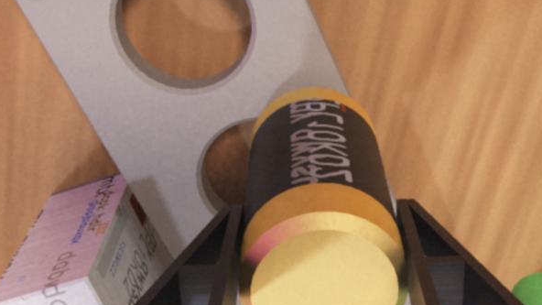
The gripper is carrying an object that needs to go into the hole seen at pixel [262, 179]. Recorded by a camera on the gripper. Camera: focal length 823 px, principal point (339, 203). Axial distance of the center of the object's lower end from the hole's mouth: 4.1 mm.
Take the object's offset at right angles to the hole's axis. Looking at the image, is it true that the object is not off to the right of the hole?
No
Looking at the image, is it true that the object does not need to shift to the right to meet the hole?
Yes
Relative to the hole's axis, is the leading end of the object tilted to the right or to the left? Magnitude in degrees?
1 degree left
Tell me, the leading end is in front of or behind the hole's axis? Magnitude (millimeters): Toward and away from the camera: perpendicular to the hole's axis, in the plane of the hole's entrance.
11.4 mm in front
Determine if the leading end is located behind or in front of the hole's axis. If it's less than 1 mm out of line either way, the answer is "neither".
in front
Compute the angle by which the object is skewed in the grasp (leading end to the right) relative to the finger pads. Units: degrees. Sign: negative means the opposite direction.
-1
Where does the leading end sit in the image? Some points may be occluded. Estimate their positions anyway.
(313, 142)
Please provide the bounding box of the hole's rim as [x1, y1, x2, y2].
[200, 121, 324, 232]
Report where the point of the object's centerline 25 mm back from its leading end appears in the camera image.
(317, 195)
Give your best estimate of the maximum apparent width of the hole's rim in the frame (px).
124
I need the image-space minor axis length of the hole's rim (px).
110
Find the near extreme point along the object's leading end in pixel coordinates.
(316, 92)
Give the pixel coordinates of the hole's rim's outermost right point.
(324, 182)
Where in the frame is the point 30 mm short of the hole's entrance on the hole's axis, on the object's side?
(255, 245)
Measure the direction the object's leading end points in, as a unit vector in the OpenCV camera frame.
[-0.06, -0.47, 0.88]
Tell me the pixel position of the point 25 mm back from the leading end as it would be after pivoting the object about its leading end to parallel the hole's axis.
(314, 194)
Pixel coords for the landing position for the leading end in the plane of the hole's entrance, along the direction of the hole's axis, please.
(313, 135)
